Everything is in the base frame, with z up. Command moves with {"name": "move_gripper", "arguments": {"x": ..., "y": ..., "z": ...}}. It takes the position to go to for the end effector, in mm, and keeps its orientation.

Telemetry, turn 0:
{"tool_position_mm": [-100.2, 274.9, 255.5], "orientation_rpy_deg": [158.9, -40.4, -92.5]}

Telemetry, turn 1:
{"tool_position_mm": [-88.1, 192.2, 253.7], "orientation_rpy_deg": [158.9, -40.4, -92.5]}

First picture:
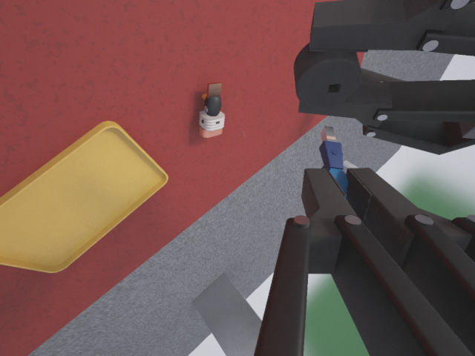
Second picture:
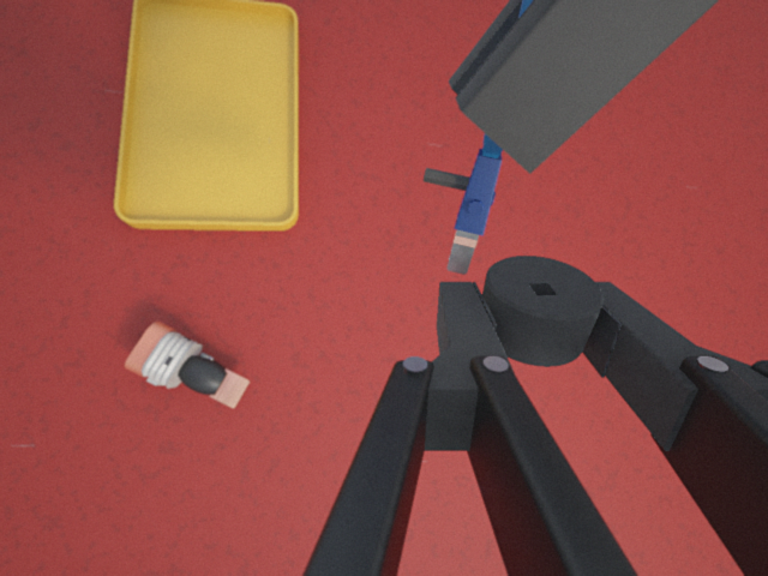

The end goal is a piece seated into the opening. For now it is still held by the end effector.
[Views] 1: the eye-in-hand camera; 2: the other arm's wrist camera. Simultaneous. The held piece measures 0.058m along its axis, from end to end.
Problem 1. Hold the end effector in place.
{"name": "move_gripper", "arguments": {"x": -88.1, "y": 192.2, "z": 253.7}}
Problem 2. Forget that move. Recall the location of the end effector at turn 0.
[-100.2, 274.9, 255.5]
